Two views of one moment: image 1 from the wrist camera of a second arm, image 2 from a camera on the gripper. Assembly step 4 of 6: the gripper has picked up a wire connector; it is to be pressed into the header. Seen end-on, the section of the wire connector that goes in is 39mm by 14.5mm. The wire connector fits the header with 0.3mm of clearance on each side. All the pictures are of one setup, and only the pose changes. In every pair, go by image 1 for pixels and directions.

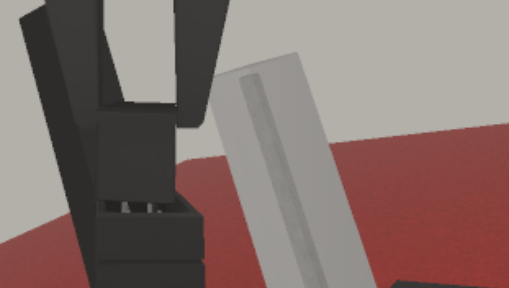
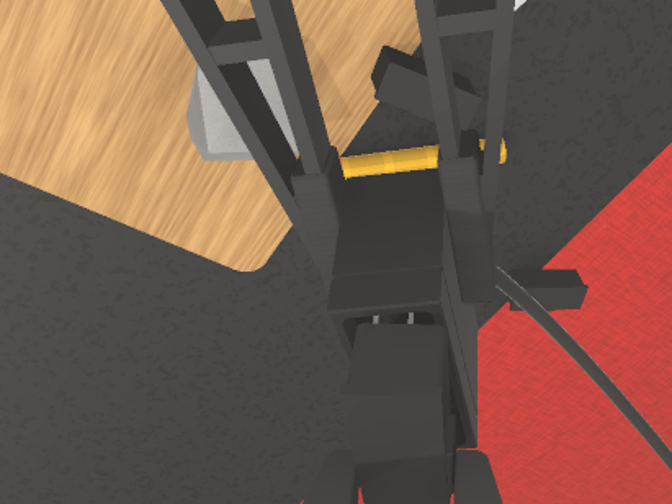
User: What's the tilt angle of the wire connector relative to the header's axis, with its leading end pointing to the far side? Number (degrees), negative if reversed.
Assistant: 4
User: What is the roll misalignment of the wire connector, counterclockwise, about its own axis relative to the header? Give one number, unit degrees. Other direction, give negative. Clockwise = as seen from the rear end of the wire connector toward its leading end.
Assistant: -7
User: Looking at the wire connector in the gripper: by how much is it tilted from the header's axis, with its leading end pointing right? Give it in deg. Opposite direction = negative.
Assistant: -2
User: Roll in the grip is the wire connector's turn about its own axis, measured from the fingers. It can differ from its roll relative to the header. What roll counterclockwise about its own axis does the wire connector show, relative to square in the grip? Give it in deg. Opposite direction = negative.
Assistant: 0
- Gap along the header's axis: 3 mm

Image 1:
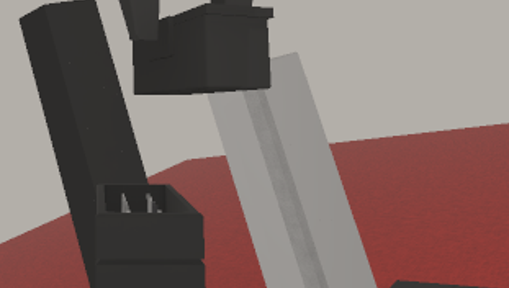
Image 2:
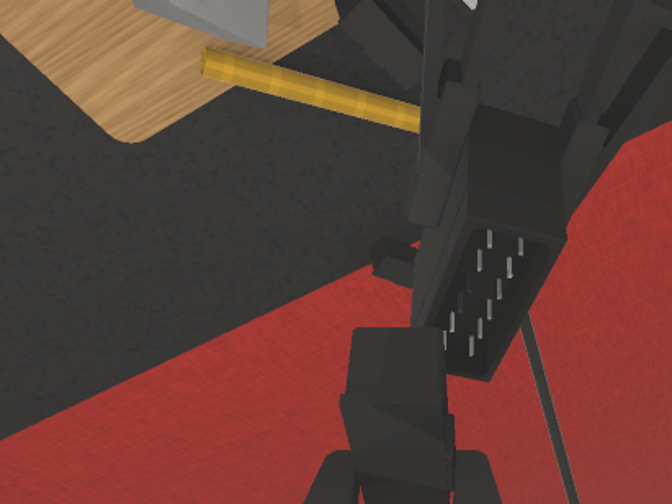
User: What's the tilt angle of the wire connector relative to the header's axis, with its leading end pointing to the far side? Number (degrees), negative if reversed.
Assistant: 0
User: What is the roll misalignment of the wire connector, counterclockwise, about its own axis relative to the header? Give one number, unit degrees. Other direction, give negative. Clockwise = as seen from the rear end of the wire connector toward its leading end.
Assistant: 18
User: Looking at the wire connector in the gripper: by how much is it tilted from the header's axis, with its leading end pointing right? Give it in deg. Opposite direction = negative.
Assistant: 0
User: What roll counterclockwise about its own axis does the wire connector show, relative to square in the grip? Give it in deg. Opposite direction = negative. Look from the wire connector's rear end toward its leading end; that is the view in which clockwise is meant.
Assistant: 0
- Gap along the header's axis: 22 mm

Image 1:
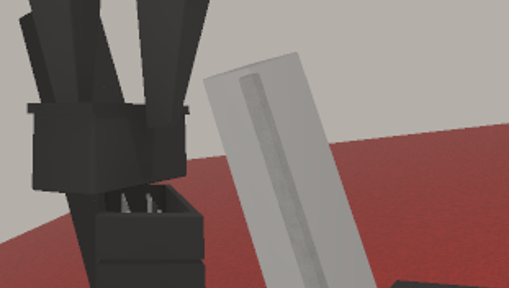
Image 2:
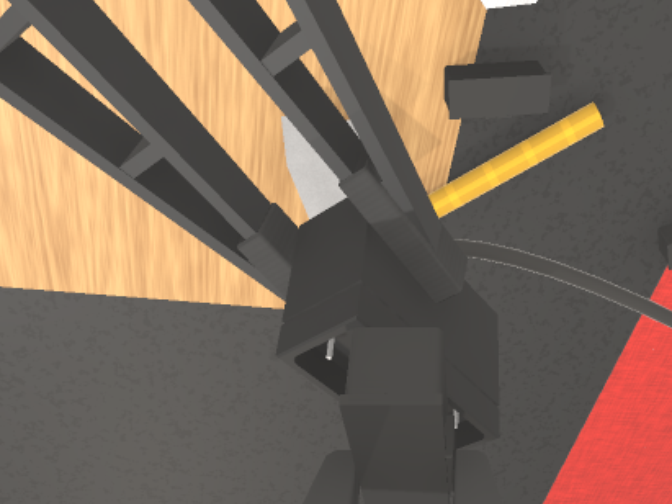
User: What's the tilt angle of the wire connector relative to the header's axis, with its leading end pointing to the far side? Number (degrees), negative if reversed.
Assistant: 0
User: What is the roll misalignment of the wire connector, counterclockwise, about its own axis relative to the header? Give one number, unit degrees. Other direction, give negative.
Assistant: -34
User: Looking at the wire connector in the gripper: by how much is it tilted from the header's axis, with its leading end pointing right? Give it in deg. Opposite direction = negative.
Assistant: 0
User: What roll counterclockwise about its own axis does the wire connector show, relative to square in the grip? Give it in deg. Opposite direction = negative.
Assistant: 0
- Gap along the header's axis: 3 mm

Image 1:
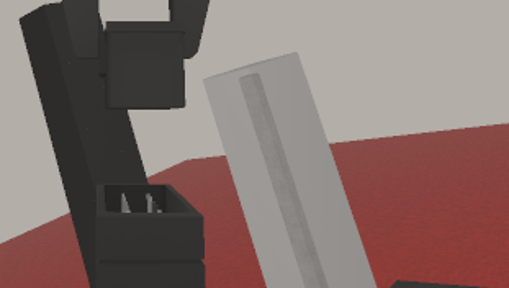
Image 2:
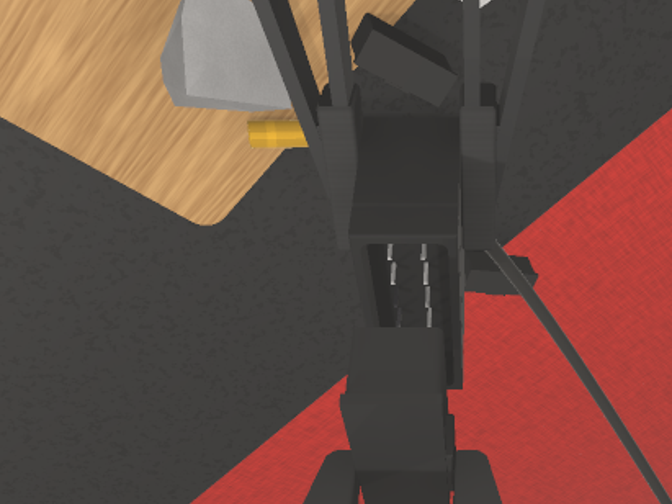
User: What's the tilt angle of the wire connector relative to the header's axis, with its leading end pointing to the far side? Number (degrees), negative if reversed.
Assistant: 0
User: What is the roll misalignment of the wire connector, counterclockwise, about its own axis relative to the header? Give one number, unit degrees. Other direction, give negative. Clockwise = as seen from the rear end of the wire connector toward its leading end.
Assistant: 0
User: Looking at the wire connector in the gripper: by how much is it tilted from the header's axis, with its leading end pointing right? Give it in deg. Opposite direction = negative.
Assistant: 0
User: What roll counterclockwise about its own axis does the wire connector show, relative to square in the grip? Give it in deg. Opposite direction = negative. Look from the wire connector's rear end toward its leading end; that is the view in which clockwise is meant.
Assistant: 0
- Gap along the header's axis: 18 mm

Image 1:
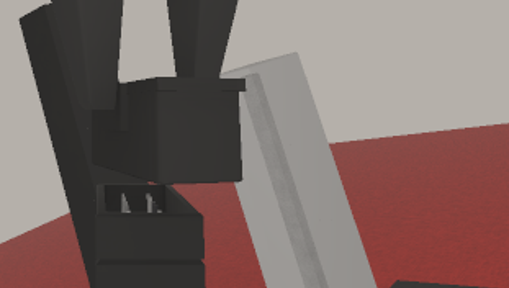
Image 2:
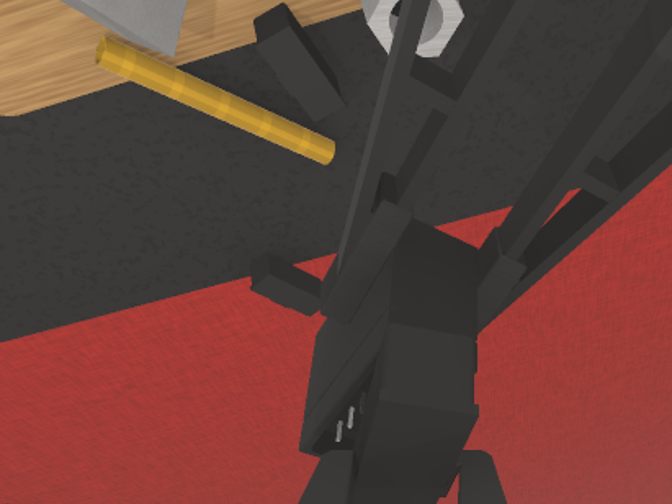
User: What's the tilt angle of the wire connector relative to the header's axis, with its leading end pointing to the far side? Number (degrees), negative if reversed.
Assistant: 0
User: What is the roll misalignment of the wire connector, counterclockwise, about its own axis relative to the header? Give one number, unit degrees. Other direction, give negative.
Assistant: 16
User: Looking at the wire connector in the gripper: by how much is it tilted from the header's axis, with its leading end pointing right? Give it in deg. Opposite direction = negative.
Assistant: 0
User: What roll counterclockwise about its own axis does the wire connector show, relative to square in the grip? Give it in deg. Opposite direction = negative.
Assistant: -16
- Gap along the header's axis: 7 mm

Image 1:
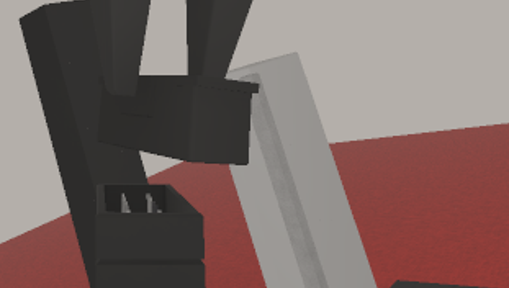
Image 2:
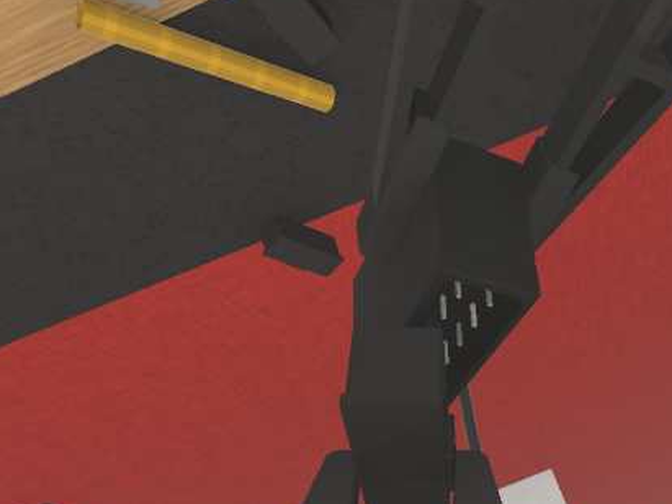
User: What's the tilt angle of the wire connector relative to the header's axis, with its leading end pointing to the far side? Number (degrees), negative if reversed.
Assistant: 0
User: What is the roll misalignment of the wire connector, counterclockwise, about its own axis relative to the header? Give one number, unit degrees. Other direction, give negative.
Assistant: 27
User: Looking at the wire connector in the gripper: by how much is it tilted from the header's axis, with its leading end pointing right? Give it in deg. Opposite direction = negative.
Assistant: -6
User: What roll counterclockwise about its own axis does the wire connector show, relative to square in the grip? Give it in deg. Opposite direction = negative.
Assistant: 0
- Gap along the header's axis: 9 mm
